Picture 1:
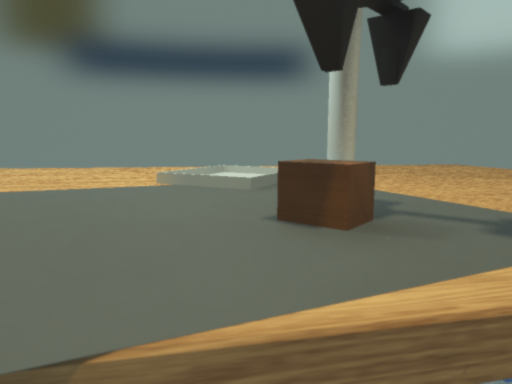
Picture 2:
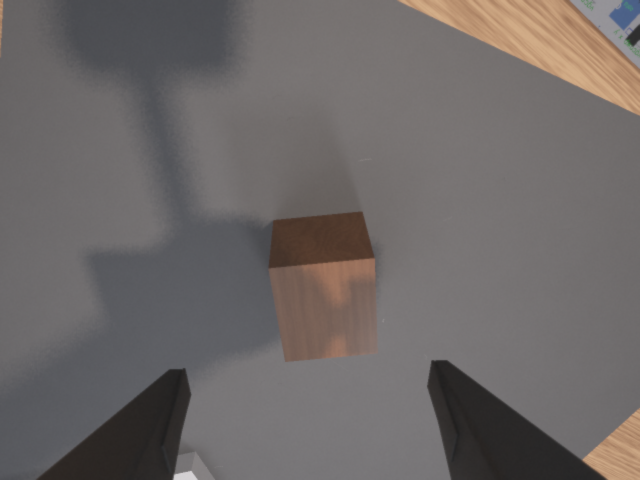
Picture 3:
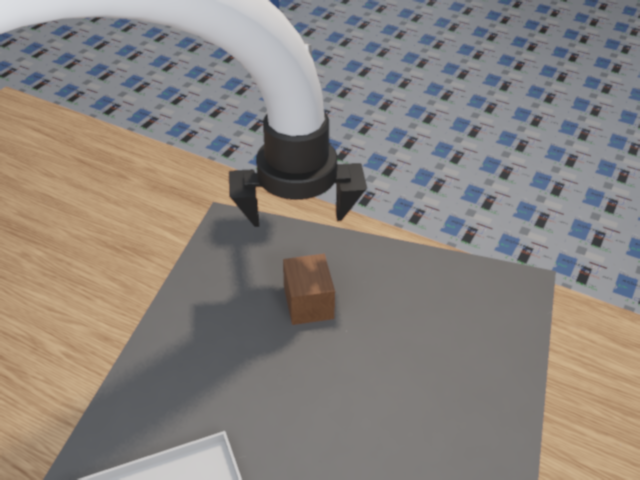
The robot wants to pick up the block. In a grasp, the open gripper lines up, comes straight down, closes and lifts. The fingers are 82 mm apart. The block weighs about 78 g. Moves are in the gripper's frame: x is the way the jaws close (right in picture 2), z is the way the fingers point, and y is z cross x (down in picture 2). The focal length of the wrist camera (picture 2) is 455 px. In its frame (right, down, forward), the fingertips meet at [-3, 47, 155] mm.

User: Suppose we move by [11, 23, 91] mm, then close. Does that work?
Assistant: Yes

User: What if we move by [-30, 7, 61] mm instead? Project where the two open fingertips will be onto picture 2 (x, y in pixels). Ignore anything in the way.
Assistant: [153, 291] and [331, 286]

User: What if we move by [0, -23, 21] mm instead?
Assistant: [191, 290] and [422, 283]
